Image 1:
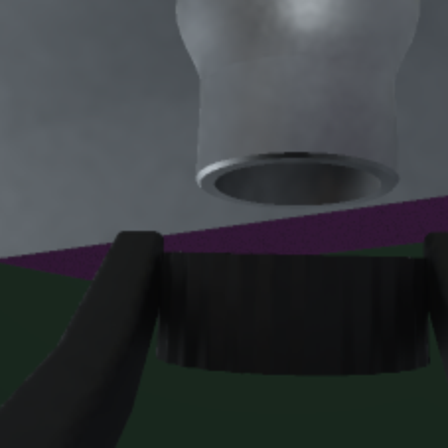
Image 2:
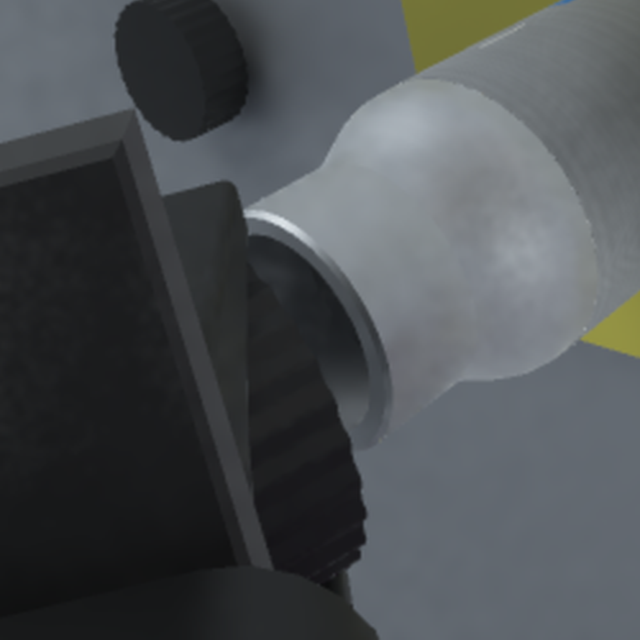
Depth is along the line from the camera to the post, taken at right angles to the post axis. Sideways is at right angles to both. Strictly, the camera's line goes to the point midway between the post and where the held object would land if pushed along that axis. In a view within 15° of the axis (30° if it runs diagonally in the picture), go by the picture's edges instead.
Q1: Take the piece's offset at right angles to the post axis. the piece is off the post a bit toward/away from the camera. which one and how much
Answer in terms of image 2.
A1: toward, 10.0 mm
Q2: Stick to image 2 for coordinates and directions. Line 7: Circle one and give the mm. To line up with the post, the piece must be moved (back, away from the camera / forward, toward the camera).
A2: Back, away from the camera, 10.0 mm
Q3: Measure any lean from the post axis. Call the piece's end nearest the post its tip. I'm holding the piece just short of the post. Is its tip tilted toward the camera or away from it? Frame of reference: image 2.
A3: Toward the camera.
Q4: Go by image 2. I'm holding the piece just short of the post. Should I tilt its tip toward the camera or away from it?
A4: Away from the camera.
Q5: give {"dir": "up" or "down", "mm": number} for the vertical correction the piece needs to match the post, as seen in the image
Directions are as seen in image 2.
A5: {"dir": "up", "mm": 5.3}
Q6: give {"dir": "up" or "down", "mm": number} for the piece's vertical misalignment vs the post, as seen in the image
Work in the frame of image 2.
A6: {"dir": "down", "mm": 5.3}
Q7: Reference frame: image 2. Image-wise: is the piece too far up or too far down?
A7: Too far down
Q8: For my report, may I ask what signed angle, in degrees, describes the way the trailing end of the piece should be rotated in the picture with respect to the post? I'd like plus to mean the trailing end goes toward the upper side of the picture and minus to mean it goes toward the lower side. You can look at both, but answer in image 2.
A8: -6°
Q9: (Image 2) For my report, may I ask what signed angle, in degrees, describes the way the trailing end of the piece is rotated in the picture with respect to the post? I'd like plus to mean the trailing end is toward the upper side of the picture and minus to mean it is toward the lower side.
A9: +6°
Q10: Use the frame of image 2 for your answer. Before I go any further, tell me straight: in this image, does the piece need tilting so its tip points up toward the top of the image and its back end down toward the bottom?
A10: Yes
